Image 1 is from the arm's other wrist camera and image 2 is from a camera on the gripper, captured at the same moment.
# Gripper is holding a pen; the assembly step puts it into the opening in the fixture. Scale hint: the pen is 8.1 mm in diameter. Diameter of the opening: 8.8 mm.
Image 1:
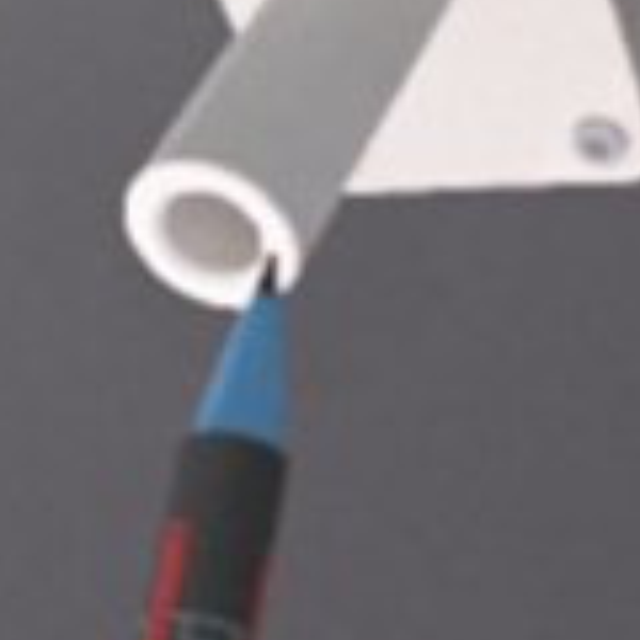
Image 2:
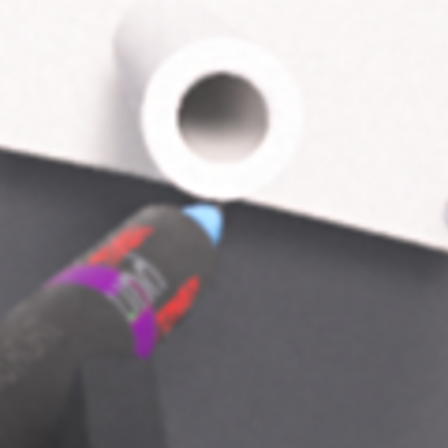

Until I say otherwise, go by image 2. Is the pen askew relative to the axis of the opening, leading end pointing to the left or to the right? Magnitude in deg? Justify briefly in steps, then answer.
Leading end at (217, 210)
50 mm back along its center line: (15, 400)
If it were straight, that would be at (327, 430)
The difference has a component of 308.2 px to the left
At about 18.01 px/mm, that's 308.2 / 18.01 = 17.1 mm
Its back end leans asin(17.1 / 50) = 20° that way, so its leading end points to the right
Final answer: 20° right
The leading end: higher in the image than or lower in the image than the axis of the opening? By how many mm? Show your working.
Leading end at (217, 210), opening at (224, 120)
Gap along the axis ≈ 3.3 mm
Pushed straight in, it lands at (213, 201)
Its miss has a component of 81.4 px toward the bottom of the picture
Scale that way ≈ 10.9 px/mm
Offset = 81.4 / 10.9 = 7.5 mm
Final answer: 7.5 mm lower
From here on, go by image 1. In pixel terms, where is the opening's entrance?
(209, 238)
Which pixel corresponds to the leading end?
(274, 253)
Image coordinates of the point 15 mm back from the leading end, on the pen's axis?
(239, 426)
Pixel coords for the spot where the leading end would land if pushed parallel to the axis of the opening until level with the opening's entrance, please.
(289, 226)
